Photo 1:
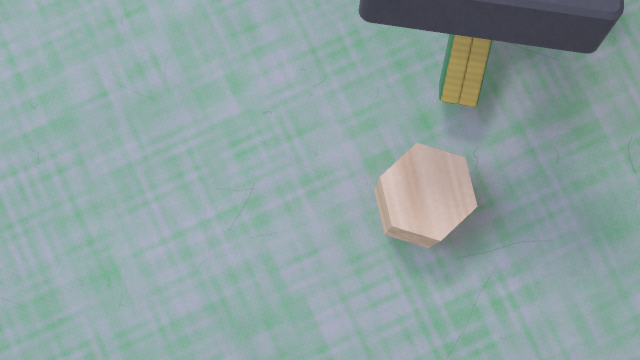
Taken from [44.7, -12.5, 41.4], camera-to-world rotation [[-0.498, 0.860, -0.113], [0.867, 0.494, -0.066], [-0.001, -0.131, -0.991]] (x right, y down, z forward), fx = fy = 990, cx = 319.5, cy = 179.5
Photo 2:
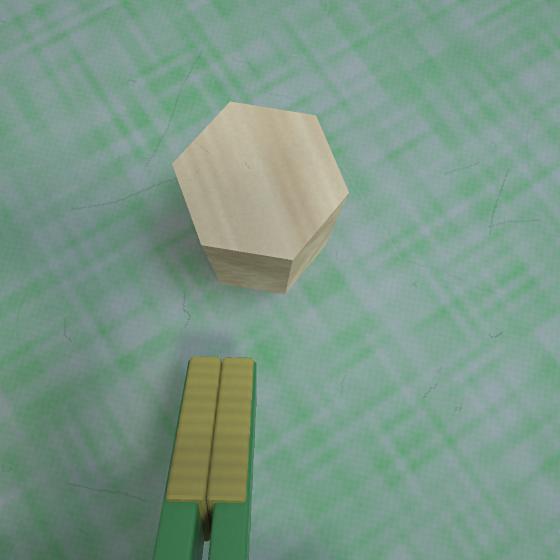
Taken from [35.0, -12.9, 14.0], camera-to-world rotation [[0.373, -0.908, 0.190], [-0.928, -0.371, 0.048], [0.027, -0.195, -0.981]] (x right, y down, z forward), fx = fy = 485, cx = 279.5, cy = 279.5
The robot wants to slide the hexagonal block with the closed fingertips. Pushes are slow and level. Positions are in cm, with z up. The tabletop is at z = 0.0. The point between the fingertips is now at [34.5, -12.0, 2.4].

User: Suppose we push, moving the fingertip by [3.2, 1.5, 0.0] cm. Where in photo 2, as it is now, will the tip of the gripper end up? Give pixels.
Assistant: [220, 239]

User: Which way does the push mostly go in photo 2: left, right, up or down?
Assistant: up

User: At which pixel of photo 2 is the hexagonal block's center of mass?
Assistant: [261, 211]

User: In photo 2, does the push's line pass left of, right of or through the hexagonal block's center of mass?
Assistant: Left of it

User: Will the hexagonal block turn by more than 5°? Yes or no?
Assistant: Yes

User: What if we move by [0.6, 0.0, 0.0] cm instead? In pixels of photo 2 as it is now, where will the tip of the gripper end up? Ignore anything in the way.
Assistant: [234, 358]
